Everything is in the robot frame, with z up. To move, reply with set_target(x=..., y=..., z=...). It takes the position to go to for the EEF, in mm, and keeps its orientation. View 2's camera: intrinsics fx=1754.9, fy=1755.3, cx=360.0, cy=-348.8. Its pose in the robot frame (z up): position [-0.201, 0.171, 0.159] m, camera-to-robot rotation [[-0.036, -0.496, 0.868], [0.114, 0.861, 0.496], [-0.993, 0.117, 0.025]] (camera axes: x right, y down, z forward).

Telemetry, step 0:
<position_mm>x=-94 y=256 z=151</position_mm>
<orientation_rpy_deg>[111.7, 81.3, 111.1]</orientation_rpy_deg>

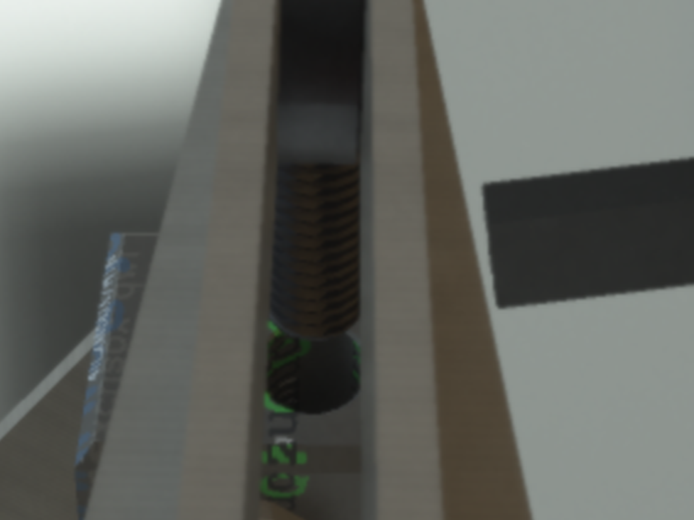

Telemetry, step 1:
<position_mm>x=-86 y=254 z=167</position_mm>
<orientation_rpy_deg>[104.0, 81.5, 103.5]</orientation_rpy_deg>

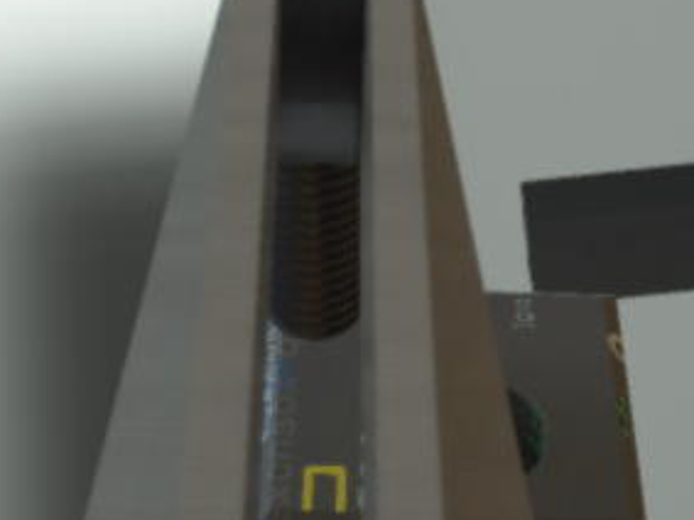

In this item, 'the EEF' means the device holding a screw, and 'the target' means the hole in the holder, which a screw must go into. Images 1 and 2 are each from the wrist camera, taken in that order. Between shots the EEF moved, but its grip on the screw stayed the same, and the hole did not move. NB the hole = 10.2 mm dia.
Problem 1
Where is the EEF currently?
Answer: x=-86 y=254 z=167

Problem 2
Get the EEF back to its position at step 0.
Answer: set_target(x=-94, y=256, z=151)
